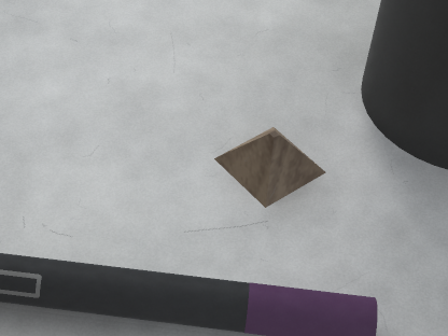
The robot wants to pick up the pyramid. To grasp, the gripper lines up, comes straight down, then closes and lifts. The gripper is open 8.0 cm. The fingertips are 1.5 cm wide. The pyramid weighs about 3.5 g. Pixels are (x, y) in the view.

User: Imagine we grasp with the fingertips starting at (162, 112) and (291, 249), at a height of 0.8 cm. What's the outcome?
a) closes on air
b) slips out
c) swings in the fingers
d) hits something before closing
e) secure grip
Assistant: a
